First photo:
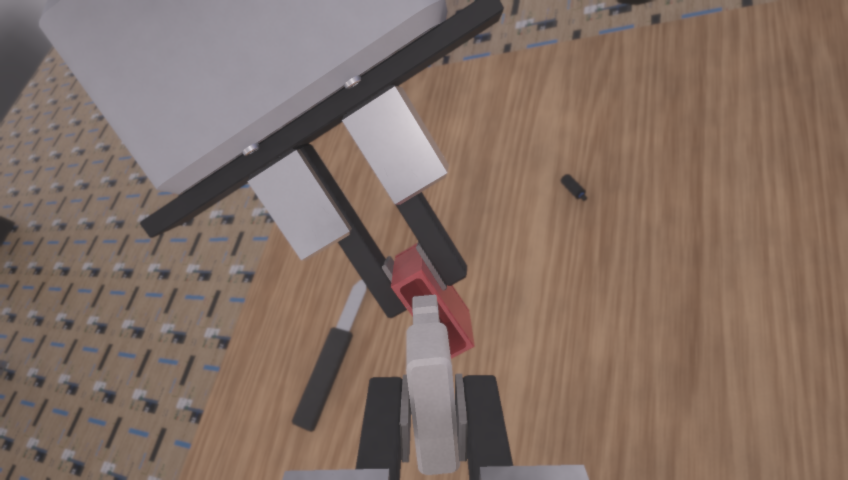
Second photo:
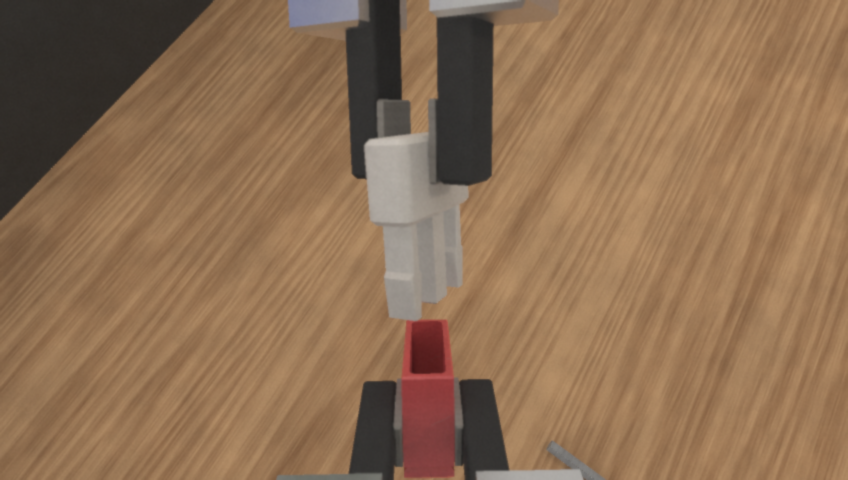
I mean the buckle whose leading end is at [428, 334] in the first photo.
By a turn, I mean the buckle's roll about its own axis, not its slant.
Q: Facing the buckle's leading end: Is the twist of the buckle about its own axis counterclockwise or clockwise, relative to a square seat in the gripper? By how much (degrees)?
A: clockwise, 4°
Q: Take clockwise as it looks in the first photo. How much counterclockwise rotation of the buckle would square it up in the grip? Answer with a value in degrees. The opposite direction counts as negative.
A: -4
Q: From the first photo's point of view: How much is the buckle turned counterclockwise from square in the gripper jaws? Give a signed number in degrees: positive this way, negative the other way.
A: 4
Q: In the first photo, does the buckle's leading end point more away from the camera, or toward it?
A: away
